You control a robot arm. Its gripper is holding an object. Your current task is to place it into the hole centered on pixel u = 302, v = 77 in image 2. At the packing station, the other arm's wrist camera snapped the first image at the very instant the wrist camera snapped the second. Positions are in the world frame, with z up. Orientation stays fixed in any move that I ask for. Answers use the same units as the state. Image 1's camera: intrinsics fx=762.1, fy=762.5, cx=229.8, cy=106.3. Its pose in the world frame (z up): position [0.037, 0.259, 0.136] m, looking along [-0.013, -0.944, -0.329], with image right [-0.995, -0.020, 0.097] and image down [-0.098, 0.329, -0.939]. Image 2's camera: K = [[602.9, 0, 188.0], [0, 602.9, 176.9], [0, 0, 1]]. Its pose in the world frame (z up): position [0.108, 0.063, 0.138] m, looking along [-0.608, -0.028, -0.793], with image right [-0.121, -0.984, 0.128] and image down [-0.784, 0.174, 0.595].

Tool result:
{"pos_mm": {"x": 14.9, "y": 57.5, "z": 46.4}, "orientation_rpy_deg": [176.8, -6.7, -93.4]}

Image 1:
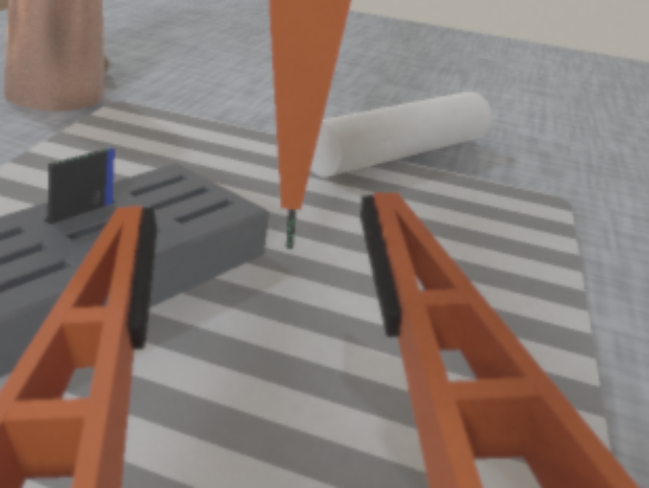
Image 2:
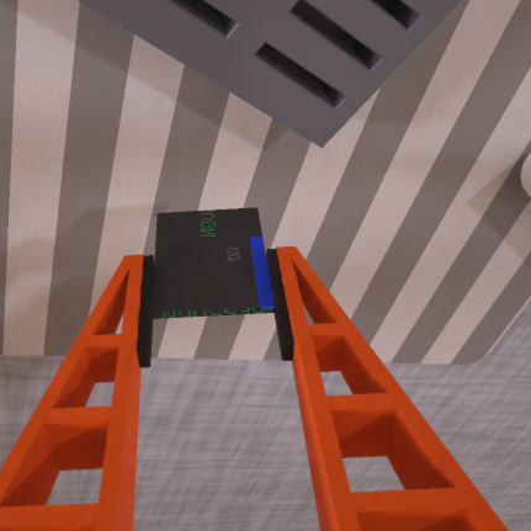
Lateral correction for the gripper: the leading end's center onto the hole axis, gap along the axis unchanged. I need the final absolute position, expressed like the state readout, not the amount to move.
{"x": 40.7, "y": 31.0, "z": 46.4}
